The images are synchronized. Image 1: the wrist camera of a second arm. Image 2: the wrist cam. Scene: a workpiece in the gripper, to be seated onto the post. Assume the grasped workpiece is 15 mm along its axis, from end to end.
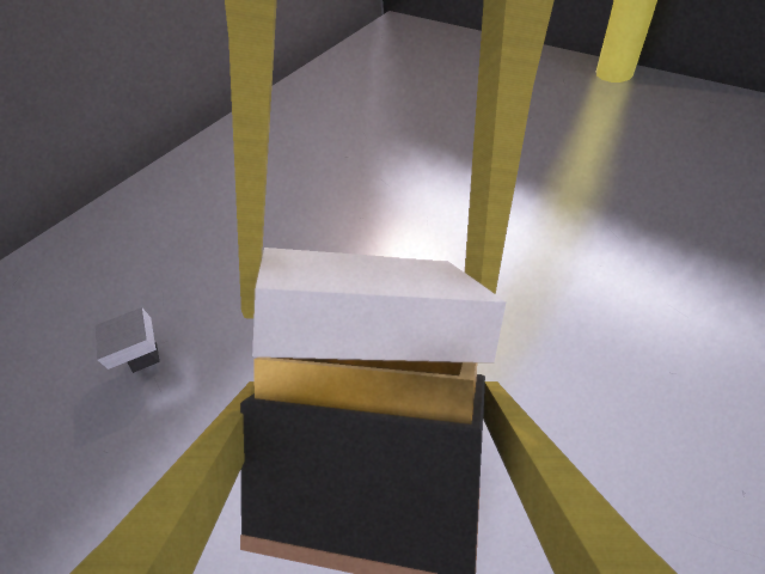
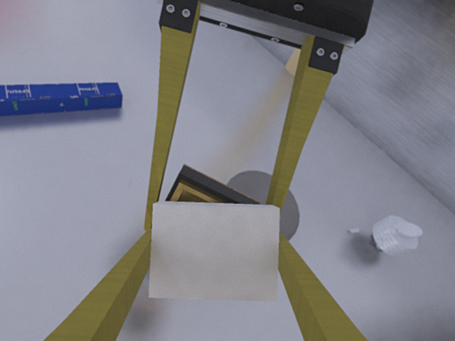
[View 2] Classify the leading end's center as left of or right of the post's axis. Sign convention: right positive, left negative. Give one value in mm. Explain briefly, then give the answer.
Leading end at [215, 244], post at [209, 236]
Gap along the axis ≈ 5.8 mm
Pushed straight on, it lands at [214, 239]
Its miss has a component of 5.2 px right
Scale that way ≈ 1.96 px/mm
Offset = 5.2 / 1.96 = 2.7 mm
=> 2.7
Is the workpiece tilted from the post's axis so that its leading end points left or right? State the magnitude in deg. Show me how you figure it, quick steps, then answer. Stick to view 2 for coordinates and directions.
Leading end at [215, 244]
10 mm back along its center line: [215, 249]
If it were straight, that would be at [216, 253]
The difference has a component of 0.8 px left
At about 2.19 px/mm, that's 0.8 / 2.19 = 0.4 mm
Its tail end leans asin(0.4 / 10) = 2° that way, so its leading end points right
=> 2° right
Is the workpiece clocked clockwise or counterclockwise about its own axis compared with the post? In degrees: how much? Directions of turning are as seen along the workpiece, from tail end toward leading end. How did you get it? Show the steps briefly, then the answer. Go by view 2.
Across its leading end, its midline runs from [158, 242] to [271, 246]
Matched to the post, that would run from [164, 218] to [265, 270]
So it's rolled about 25° counterclockwise
=> 25° counterclockwise
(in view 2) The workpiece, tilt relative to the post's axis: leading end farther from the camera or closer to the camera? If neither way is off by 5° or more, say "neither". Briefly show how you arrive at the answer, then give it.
If it were straight, the workpiece would be seen about 23° from end-on
It's seen about 13° from end-on
Its tail end leans 23 - 13 = 10° closer to the camera, so its leading end points farther from the camera
=> farther
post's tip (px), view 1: [376, 350]
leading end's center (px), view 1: [365, 327]
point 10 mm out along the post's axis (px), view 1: [377, 313]
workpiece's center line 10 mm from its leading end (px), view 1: [369, 291]
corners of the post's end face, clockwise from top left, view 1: [254, 358], [311, 329], [478, 342], [473, 380]
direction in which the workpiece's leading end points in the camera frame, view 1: [-0.11, 0.96, 0.27]
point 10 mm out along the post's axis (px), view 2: [209, 244]
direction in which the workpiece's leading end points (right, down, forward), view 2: [-0.02, 0.03, 1.00]
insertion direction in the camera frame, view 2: [-0.06, -0.14, 0.99]
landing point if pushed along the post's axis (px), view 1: [364, 348]
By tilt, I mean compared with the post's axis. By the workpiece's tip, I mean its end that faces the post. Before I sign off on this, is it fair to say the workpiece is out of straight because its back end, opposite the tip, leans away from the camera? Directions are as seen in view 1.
No
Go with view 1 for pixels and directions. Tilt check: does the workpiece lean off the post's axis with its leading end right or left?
left
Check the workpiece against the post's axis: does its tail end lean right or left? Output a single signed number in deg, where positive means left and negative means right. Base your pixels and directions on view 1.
-5
